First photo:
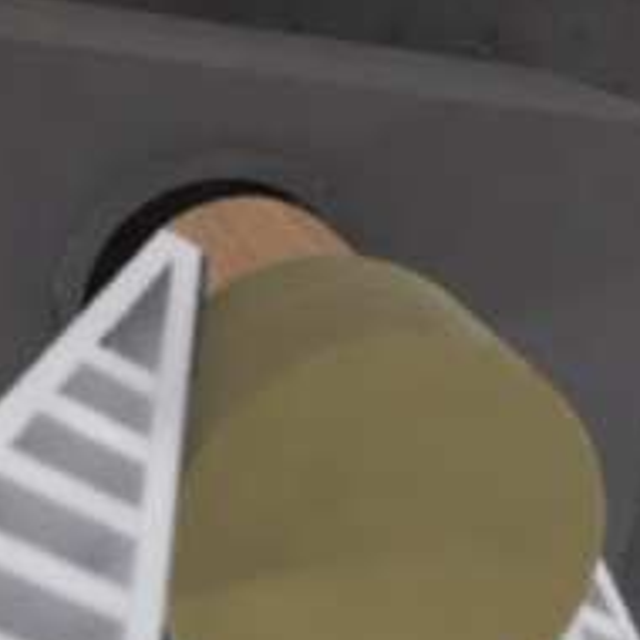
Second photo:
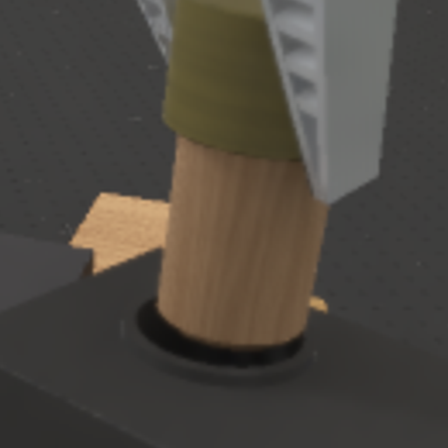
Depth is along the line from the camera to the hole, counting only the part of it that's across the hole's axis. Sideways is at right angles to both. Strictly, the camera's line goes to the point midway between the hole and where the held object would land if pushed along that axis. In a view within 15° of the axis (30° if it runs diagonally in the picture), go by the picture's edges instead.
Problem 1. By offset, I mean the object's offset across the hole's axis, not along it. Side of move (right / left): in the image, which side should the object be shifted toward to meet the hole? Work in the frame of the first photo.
Left
